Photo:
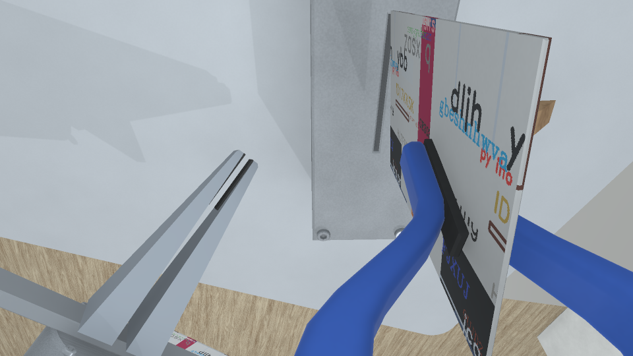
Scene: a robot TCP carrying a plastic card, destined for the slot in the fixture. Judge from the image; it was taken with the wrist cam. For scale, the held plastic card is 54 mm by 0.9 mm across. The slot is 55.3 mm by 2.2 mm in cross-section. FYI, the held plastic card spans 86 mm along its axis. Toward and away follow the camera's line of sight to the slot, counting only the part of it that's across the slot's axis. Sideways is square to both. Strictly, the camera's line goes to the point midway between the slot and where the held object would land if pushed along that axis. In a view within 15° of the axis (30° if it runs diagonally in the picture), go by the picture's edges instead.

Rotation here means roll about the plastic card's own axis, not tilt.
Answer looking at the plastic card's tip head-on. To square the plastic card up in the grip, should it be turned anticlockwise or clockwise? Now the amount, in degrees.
anticlockwise, 5°
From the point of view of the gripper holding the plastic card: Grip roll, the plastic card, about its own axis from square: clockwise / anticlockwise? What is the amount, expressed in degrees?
anticlockwise, 5°
